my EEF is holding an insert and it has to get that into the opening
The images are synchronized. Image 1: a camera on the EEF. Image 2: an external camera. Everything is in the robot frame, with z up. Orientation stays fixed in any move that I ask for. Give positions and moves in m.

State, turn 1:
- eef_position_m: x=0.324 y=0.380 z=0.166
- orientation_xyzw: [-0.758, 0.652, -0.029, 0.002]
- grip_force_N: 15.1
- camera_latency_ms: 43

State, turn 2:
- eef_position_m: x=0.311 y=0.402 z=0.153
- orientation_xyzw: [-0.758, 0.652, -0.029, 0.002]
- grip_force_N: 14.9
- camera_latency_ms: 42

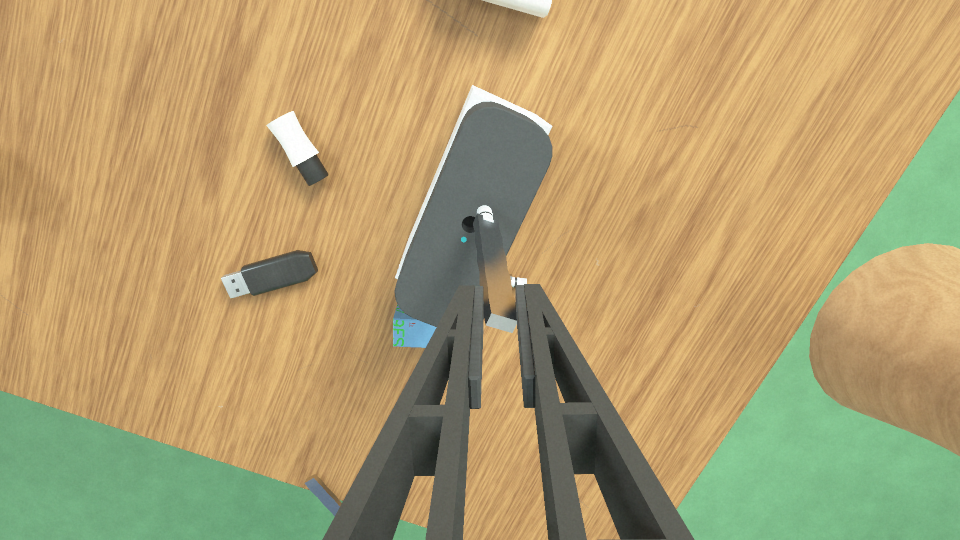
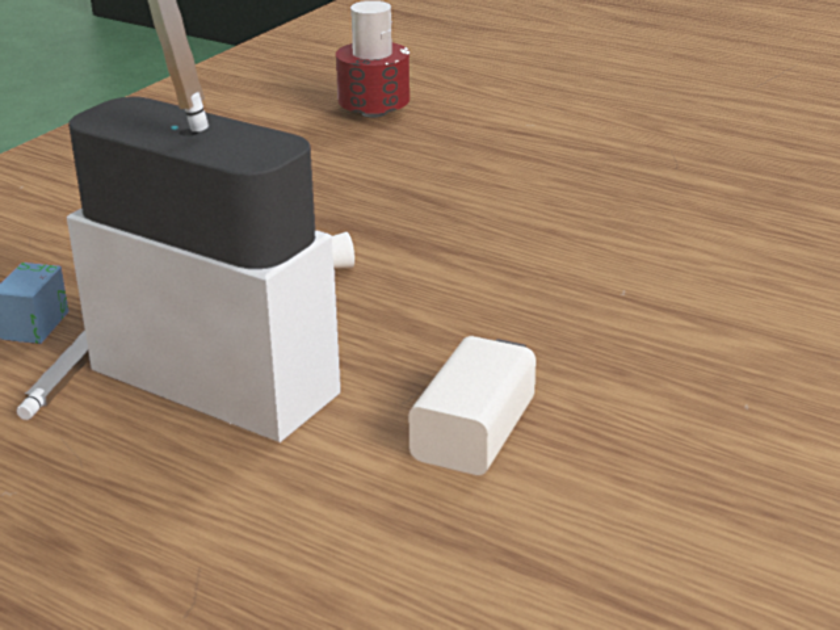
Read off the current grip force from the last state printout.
14.9 N

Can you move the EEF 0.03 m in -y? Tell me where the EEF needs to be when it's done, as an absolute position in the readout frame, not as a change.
x=0.311 y=0.372 z=0.153
